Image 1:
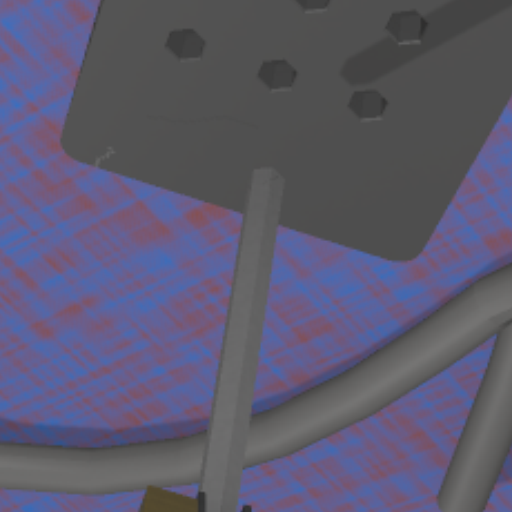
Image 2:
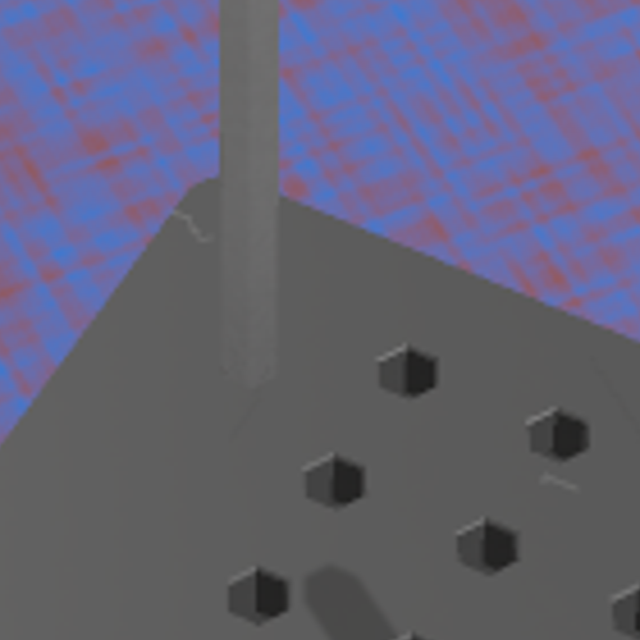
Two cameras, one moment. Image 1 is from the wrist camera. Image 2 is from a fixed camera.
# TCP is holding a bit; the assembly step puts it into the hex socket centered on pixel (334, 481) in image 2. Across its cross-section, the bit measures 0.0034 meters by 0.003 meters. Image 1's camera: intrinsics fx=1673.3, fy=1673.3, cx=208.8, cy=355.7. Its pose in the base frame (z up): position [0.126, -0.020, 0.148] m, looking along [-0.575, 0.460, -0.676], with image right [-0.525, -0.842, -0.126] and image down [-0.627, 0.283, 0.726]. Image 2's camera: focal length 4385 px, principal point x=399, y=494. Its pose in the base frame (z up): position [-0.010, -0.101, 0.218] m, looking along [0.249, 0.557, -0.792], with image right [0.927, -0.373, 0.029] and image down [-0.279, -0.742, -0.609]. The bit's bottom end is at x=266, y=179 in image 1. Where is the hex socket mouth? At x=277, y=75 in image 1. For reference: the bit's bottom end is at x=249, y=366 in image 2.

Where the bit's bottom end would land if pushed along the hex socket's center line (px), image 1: x=276, y=117
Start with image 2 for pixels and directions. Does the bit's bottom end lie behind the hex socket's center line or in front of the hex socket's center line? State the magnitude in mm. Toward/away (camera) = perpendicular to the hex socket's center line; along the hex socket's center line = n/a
0.8 mm behind
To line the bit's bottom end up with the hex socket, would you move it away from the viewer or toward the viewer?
Toward
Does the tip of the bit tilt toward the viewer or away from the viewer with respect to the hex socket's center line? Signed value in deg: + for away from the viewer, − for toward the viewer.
0
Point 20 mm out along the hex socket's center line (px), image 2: x=341, y=250
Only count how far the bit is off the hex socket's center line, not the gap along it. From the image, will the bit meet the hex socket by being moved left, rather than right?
No
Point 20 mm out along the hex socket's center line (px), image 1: x=254, y=218
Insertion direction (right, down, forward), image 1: [0.13, -0.73, 0.68]
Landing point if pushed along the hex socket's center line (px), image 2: x=249, y=468
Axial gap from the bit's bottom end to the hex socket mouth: 9.1 mm
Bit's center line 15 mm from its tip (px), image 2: x=249, y=185
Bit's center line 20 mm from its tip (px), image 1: x=242, y=334
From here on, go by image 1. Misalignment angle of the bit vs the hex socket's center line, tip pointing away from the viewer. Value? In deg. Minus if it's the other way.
0
